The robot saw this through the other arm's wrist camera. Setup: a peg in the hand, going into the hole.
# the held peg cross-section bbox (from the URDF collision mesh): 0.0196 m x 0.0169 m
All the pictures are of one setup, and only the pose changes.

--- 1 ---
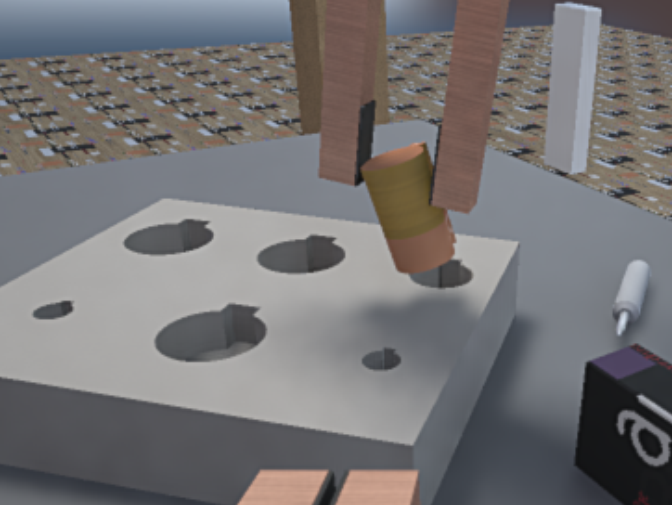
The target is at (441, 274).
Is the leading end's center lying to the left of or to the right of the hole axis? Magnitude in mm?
Left, 4.5 mm
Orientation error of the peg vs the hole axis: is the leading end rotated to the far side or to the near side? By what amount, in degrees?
Near side, 2°
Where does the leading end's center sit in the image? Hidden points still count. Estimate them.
(425, 259)

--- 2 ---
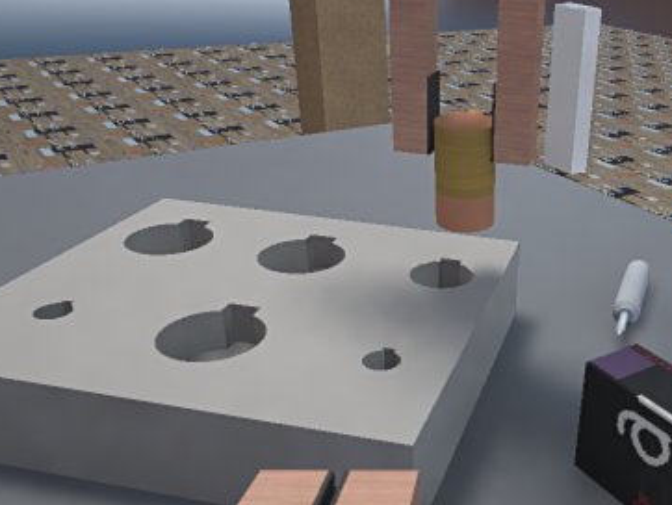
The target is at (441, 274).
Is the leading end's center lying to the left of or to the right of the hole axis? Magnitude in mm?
Right, 6.9 mm
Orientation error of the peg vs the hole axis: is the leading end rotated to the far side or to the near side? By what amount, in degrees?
Far side, 2°
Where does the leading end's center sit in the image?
(465, 220)

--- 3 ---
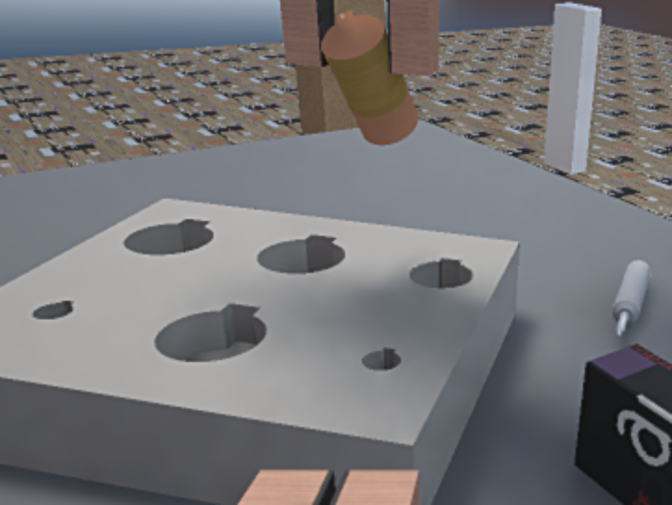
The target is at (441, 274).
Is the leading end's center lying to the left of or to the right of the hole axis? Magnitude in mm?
Left, 14.1 mm
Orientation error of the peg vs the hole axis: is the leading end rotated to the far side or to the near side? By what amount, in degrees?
Far side, 27°
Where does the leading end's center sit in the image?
(390, 123)

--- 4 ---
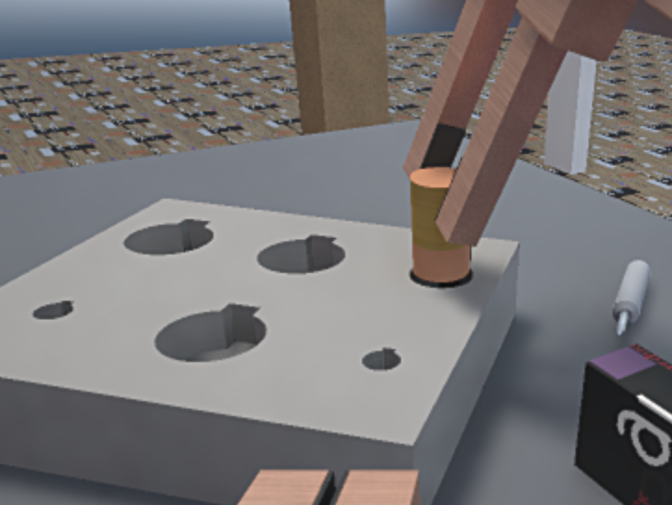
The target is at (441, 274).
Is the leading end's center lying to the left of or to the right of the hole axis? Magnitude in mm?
Left, 0.1 mm
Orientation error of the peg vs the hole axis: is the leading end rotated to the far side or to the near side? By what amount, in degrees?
Far side, 2°
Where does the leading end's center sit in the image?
(441, 269)

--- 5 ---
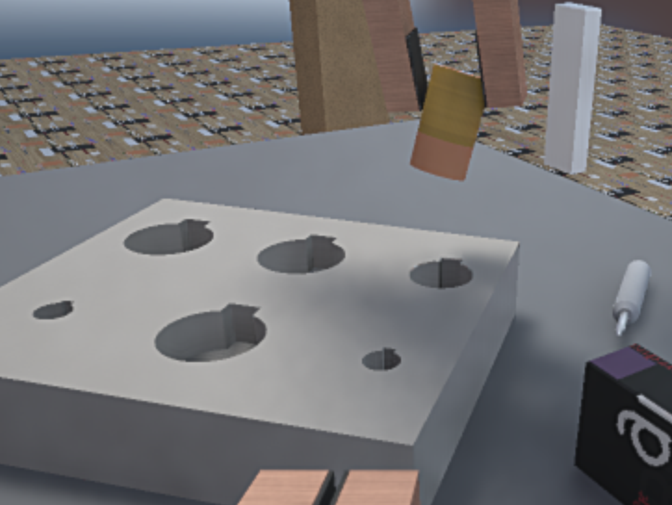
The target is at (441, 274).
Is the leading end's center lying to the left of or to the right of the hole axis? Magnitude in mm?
Left, 1.1 mm
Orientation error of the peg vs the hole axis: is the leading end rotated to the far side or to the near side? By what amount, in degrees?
Near side, 10°
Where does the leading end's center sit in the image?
(437, 171)

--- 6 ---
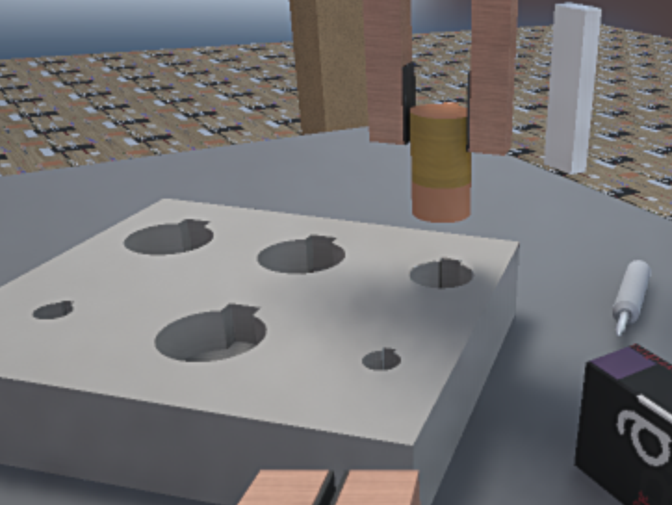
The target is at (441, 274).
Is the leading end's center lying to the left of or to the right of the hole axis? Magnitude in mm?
0.0 mm
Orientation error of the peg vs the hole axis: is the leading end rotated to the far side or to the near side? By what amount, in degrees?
0°
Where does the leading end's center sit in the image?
(441, 212)

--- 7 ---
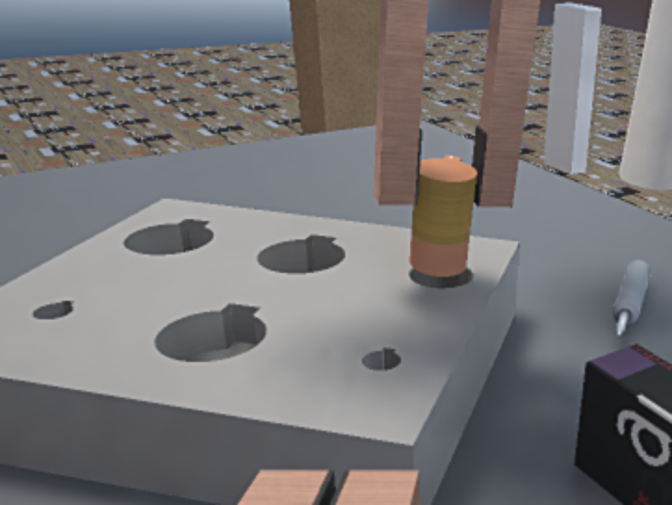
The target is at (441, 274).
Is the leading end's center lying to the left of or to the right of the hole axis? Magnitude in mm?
Left, 0.9 mm
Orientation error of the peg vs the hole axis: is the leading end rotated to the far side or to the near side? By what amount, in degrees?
Far side, 4°
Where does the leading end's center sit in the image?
(438, 262)
